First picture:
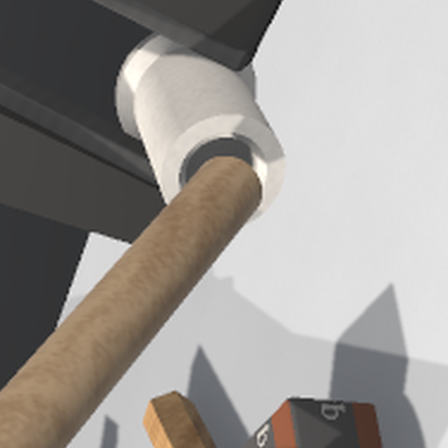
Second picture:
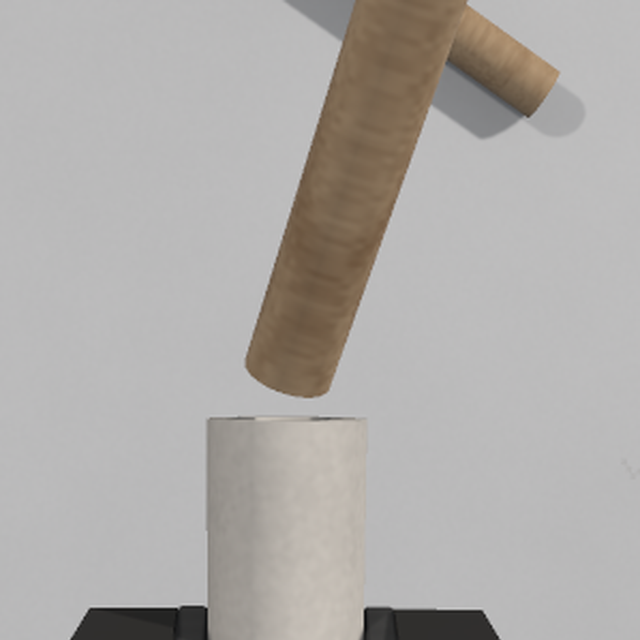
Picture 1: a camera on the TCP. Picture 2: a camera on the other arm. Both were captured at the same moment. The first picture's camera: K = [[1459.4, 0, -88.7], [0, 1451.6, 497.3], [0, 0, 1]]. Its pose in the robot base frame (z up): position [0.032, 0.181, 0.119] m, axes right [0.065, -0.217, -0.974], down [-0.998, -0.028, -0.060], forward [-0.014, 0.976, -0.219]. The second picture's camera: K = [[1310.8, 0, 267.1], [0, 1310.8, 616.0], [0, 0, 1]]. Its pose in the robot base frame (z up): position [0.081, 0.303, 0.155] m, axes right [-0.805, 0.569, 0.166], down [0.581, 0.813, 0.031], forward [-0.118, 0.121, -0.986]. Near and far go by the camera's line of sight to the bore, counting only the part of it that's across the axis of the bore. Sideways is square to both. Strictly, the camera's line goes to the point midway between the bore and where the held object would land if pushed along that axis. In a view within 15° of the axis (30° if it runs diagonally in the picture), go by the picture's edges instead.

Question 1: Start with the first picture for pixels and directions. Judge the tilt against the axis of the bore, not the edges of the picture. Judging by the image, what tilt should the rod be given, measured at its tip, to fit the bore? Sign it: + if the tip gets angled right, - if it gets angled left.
-30°
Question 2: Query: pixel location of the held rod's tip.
(228, 188)
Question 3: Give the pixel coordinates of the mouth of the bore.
(222, 174)
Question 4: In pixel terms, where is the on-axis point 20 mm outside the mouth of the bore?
(267, 271)
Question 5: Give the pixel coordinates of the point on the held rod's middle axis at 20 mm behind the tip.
(136, 297)
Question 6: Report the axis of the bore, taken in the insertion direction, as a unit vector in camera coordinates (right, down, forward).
[0.00, -0.57, 0.82]
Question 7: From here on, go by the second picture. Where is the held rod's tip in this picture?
(287, 373)
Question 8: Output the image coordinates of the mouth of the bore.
(286, 418)
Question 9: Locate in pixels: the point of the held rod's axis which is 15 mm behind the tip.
(356, 166)
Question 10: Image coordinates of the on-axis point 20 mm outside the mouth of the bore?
(288, 117)
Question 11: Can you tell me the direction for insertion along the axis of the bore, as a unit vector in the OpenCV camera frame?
[0.00, 0.98, 0.18]
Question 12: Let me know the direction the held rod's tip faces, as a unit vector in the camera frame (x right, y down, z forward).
[-0.28, 0.76, 0.59]
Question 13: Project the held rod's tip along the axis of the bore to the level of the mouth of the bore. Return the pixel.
(287, 418)
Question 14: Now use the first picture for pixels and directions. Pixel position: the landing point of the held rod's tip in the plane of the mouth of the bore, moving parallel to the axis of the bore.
(222, 175)
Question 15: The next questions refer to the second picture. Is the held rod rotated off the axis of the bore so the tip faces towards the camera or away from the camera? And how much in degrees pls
27 degrees away
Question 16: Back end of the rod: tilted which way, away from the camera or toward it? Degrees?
Toward the camera, 27°
